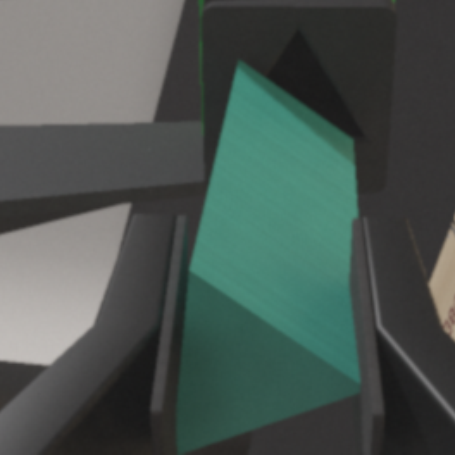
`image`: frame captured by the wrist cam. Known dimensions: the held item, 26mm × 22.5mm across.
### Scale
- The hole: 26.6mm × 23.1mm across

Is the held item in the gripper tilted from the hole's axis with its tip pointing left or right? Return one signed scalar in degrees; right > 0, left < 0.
2.3
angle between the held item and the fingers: 9.0 deg
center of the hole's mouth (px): (296, 103)

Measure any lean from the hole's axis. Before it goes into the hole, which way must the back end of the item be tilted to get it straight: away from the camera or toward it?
The back end must be tilted 8.8° away from the camera.

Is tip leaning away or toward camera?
away
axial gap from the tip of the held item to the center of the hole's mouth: 4.4 mm
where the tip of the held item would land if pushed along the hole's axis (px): (272, 118)

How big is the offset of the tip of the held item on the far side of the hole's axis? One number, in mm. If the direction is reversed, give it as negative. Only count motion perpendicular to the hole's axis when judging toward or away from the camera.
3.1

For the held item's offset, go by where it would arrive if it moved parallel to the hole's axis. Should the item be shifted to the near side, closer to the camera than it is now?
Yes
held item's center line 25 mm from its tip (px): (265, 187)
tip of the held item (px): (272, 130)
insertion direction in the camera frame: [0.01, -0.44, 0.90]
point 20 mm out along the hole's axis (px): (298, 161)

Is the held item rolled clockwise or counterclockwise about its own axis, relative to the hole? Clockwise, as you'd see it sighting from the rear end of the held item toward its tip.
counterclockwise
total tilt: 9.0 deg
